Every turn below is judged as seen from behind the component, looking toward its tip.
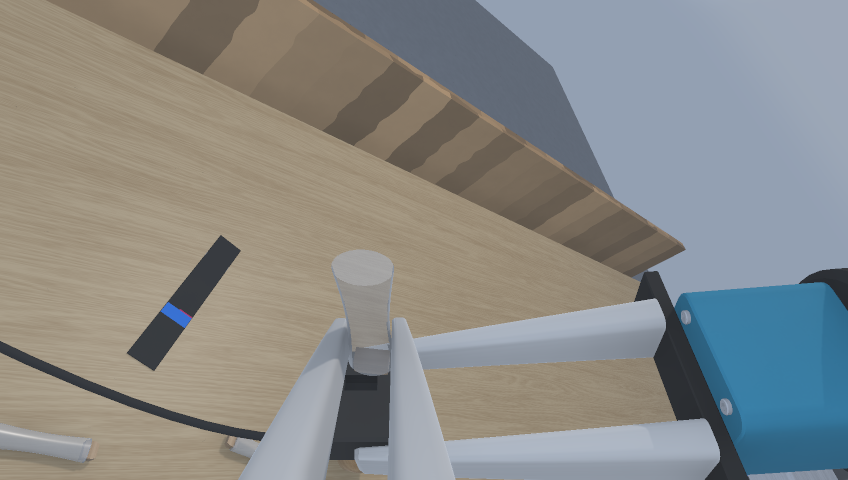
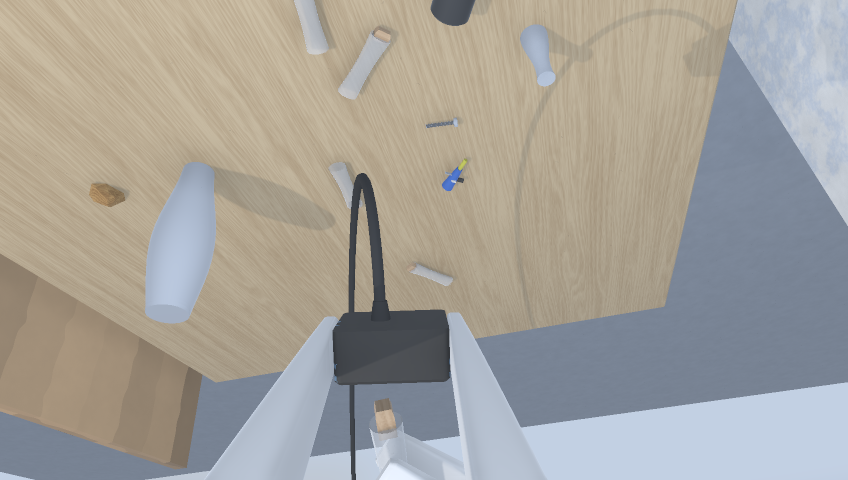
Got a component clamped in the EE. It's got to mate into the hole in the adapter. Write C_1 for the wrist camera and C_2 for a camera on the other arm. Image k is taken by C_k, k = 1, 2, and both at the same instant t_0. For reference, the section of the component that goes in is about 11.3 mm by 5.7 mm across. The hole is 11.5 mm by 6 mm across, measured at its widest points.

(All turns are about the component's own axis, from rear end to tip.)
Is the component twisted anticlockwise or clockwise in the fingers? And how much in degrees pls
clockwise, 7°
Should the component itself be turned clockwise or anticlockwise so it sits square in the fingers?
anticlockwise
